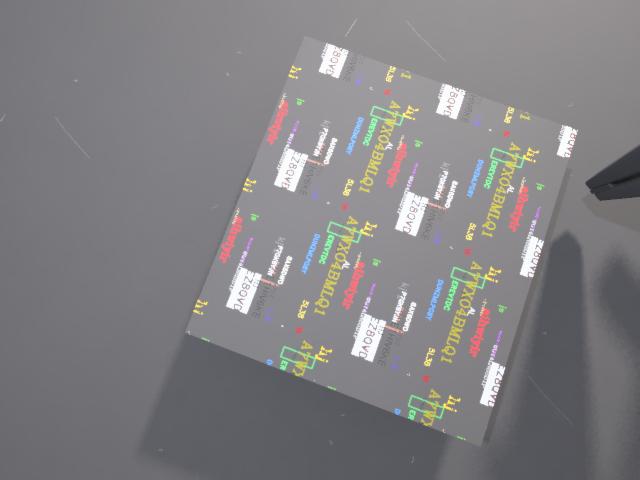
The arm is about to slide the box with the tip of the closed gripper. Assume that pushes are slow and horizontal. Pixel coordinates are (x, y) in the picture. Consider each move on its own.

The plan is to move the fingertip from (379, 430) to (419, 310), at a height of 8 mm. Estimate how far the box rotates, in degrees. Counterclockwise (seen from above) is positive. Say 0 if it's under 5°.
17

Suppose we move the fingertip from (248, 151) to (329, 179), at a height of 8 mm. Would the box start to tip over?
No

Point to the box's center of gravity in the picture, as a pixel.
(379, 235)

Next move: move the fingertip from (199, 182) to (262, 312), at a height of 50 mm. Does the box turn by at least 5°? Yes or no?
Yes

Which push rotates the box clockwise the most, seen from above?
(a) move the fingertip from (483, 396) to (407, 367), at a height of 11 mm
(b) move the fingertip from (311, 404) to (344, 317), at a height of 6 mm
(a)

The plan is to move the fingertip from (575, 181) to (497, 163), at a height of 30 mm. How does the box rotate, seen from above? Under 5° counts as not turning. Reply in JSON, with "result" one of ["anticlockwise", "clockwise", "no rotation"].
{"result": "anticlockwise"}

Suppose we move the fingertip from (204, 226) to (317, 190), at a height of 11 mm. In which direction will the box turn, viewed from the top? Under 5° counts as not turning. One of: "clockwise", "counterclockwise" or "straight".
clockwise
